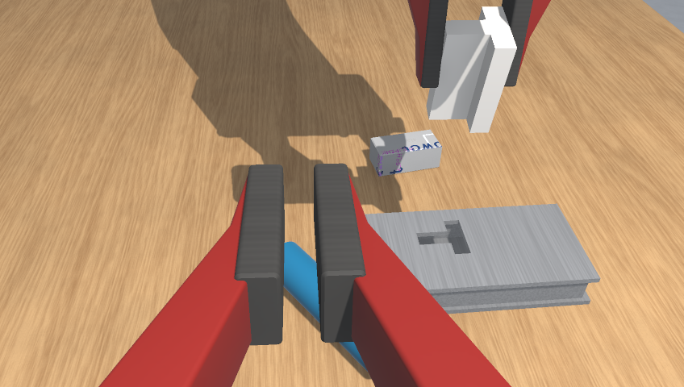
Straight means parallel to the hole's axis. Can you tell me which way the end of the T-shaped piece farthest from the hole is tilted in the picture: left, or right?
Right
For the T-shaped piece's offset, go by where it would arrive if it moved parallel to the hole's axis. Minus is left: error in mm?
-3.3 mm
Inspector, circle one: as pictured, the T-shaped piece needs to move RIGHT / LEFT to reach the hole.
Right
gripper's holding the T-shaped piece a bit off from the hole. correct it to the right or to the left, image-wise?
to the right
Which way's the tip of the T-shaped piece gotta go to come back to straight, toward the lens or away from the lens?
Toward
